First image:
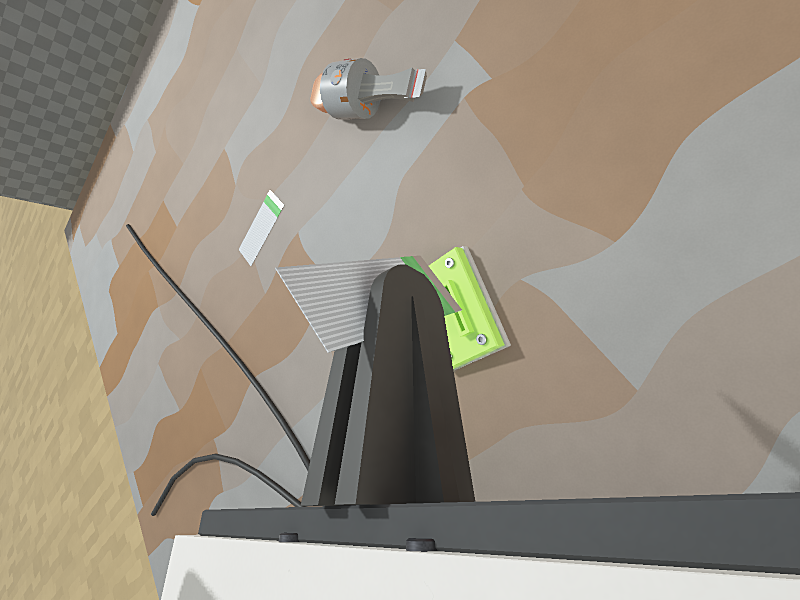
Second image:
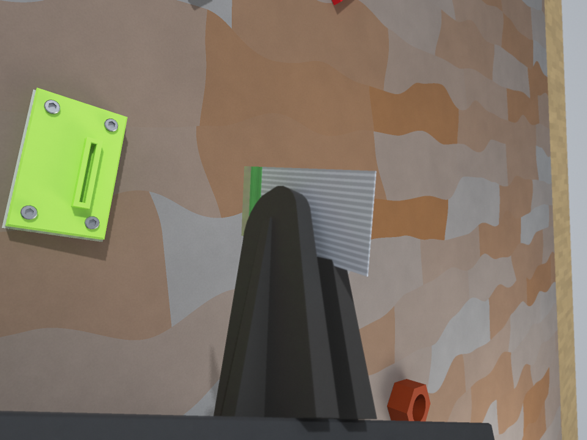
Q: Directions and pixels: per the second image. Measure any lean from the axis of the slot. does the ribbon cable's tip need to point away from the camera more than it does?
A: no
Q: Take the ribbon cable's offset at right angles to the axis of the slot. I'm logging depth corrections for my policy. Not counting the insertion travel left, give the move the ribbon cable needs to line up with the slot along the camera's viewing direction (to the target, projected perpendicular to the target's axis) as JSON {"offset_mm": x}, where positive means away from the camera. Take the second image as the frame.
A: {"offset_mm": -24.6}
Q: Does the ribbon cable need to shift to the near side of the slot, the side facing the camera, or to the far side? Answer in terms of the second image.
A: near
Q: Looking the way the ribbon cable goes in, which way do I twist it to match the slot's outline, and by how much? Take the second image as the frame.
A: Clockwise, 12°
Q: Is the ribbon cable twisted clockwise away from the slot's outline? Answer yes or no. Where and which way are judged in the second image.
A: No
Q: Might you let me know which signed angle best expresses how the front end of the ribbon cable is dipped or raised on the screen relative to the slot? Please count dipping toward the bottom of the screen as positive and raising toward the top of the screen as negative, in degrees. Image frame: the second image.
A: -8°
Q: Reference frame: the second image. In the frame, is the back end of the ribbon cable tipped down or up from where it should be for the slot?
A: down
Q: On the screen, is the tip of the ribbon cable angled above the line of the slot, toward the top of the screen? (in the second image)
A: Yes
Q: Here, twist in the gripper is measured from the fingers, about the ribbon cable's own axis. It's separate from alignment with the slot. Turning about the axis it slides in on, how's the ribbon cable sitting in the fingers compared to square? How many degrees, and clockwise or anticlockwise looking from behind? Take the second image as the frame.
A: 19 degrees anticlockwise
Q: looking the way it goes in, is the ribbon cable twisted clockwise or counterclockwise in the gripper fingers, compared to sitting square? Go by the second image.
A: counterclockwise
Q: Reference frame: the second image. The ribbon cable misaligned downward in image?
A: Yes
